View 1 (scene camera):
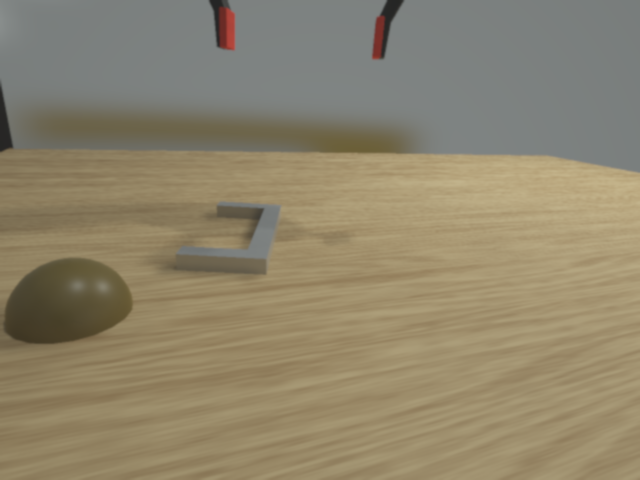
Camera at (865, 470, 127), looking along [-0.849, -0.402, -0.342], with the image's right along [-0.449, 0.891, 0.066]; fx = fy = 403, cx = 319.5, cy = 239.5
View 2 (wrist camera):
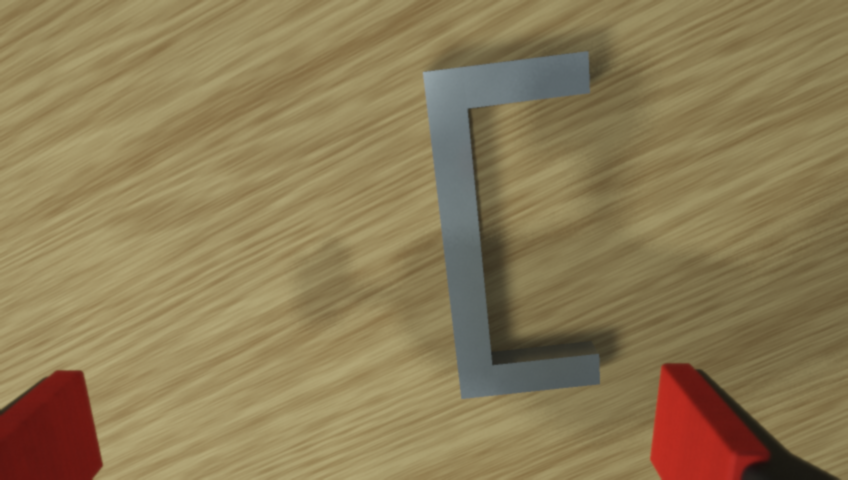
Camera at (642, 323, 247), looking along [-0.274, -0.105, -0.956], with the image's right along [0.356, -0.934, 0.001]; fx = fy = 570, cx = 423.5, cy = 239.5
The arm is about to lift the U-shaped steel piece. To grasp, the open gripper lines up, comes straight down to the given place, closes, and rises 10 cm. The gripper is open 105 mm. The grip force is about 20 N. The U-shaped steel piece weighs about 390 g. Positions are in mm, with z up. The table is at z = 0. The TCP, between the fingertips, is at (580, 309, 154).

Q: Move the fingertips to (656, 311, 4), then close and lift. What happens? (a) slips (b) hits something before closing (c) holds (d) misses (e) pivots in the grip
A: a
